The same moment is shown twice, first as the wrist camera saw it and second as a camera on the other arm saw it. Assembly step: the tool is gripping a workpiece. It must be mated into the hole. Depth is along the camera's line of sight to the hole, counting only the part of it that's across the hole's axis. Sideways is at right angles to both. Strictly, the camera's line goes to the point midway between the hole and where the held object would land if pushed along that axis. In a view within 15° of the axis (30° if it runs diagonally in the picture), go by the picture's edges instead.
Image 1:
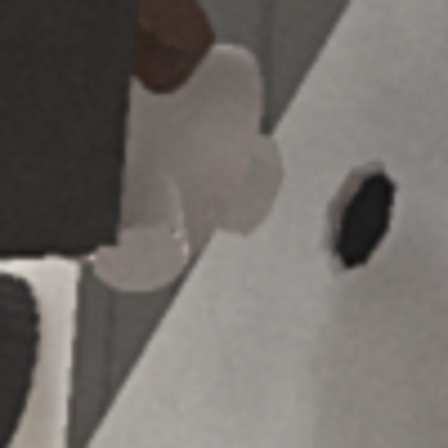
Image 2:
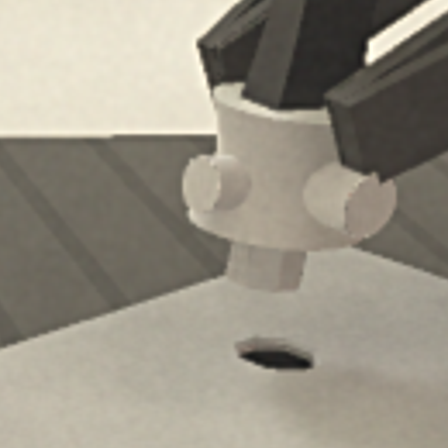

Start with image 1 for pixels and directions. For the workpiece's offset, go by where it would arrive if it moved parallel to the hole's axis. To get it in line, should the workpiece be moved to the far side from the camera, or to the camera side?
To the camera side, 3.4 mm.

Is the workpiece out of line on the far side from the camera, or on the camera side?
On the far side from the camera, 3.4 mm.

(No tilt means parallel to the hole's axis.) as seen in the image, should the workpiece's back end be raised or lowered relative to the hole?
it should be lowered.

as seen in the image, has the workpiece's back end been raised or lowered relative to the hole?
it's been raised.
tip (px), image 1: (254, 190)
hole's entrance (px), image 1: (356, 218)
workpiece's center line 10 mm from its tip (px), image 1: (165, 152)
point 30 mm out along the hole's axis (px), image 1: (73, 115)
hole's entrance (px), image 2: (278, 353)
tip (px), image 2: (262, 280)
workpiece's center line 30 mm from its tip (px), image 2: (315, 40)
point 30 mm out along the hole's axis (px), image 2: (322, 124)
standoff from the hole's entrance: 9.6 mm
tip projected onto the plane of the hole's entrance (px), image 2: (249, 350)
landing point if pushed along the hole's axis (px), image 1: (335, 219)

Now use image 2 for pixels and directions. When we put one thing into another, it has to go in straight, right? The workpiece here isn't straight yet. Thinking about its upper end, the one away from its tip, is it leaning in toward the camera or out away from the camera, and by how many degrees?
Out away from the camera, 3 degrees.

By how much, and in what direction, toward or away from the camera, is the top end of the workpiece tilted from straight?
3° away from the camera
